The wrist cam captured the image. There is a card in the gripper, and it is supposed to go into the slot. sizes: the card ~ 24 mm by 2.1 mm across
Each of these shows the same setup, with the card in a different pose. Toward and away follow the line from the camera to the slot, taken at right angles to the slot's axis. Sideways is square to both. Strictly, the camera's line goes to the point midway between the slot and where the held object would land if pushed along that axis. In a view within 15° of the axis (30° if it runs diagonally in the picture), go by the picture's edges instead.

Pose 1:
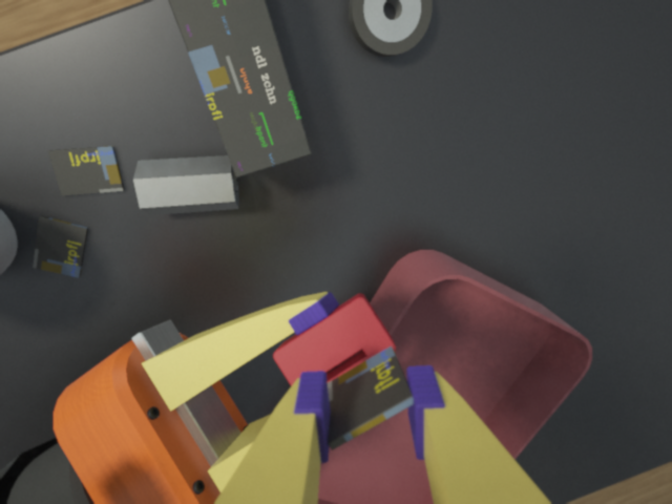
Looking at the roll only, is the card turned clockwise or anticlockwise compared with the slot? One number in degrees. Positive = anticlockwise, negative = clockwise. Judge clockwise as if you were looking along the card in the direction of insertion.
-2
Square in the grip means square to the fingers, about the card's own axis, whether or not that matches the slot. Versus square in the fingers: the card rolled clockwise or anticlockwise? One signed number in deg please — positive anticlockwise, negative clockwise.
+27
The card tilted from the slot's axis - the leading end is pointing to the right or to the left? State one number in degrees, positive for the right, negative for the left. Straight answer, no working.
-5
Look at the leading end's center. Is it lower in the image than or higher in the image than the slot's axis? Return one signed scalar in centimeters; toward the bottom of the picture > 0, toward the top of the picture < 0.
-0.59
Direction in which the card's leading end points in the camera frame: [-0.02, -0.14, 0.99]

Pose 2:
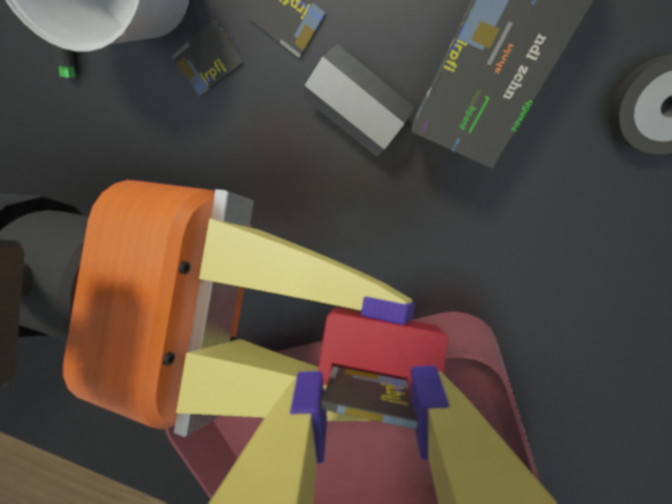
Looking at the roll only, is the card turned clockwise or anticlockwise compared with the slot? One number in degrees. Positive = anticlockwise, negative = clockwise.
0
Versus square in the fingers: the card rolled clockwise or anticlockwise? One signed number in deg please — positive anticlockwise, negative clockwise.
-13
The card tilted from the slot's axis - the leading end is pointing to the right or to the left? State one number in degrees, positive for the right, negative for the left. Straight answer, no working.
0
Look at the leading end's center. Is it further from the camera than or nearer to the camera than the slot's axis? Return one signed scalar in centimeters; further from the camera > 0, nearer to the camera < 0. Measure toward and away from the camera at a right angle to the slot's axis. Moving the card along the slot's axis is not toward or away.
0.00
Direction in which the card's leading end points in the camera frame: [0.09, 0.02, 1.00]

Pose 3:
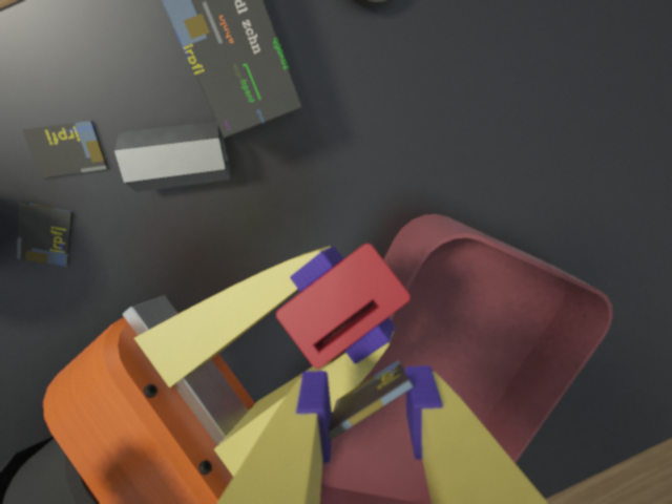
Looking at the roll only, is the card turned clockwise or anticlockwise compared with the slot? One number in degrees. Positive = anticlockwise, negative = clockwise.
-4
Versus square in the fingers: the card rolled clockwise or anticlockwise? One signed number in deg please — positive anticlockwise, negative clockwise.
+29
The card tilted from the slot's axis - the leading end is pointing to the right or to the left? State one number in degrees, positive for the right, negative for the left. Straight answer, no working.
+1
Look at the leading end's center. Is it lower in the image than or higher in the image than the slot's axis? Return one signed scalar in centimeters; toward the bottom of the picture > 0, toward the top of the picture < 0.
+1.76
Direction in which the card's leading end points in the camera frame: [0.08, 0.12, 0.99]

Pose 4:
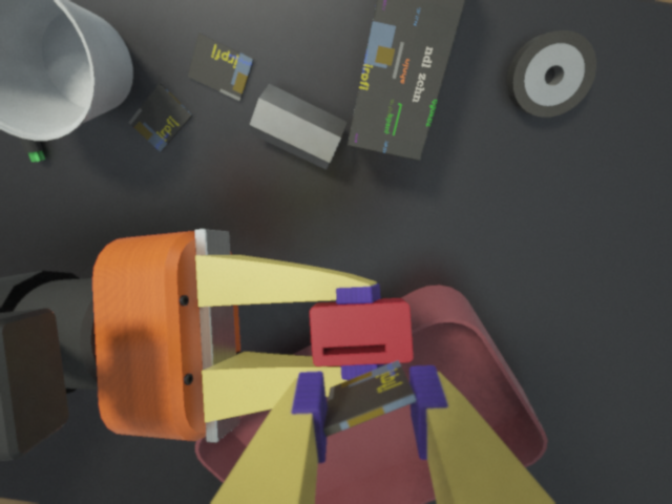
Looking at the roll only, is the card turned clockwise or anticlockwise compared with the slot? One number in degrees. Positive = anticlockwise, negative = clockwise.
+18
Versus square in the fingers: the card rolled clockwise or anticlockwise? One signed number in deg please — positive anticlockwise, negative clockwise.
+18
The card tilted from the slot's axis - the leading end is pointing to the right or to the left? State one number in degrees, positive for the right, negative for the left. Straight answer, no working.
-1
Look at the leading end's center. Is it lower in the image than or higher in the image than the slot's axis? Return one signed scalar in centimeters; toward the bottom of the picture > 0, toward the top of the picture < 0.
+0.18
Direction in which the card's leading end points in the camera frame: [0.04, 0.02, 1.00]

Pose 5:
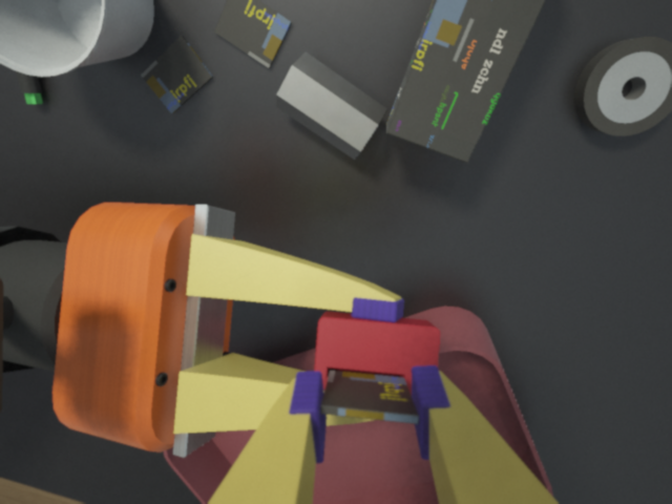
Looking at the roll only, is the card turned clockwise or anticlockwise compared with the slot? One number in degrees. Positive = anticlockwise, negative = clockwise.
0
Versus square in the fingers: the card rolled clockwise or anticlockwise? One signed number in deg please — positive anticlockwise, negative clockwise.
-8
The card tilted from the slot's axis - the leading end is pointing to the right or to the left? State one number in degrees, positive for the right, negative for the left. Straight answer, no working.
0
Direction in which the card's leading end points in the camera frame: [0.06, 0.03, 1.00]

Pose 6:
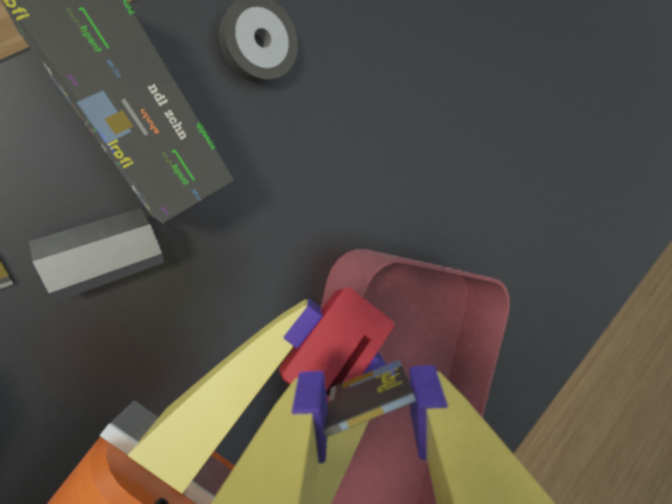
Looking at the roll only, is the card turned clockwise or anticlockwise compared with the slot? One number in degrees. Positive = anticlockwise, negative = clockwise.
-29
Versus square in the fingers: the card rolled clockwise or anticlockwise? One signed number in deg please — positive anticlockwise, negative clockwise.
+20
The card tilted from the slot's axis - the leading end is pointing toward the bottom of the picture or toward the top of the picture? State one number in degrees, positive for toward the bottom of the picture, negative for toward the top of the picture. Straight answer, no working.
-14
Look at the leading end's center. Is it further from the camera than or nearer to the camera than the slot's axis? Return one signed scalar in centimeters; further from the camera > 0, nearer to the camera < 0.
+0.26
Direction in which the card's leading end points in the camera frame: [0.06, 0.02, 1.00]

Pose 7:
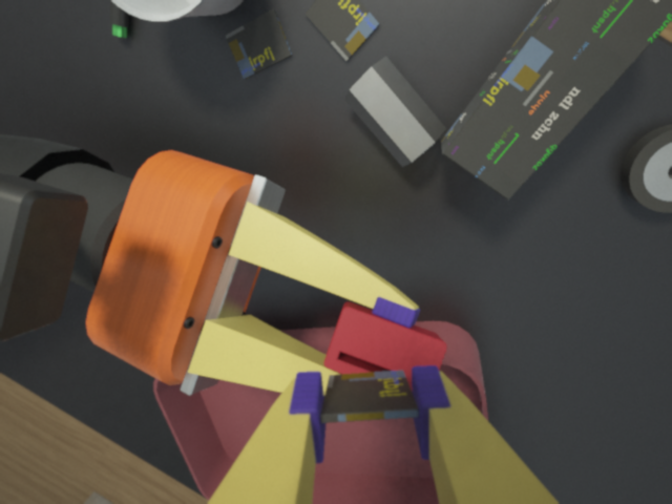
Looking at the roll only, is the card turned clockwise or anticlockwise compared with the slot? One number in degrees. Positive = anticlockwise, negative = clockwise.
+24
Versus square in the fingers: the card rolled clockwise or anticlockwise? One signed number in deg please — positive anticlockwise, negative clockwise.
+1
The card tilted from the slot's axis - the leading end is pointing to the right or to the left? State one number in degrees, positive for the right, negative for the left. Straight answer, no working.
-1
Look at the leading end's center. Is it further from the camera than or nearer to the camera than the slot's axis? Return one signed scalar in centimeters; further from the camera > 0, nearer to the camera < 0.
-0.19
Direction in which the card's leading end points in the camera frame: [0.05, 0.00, 1.00]

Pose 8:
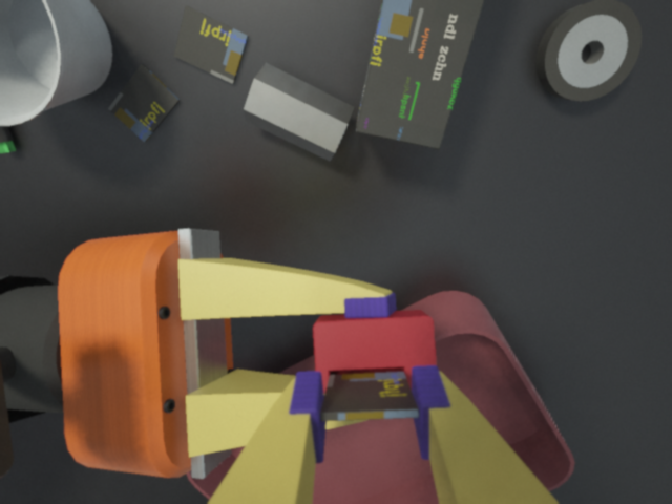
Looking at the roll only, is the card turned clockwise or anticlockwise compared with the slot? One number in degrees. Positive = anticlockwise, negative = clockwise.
0
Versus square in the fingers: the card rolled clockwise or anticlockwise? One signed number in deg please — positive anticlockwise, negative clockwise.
0
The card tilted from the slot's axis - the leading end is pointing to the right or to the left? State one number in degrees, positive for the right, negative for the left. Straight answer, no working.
0
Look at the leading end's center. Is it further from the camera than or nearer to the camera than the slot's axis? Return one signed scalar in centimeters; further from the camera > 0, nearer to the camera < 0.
0.00
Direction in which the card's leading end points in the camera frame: [0.06, 0.02, 1.00]
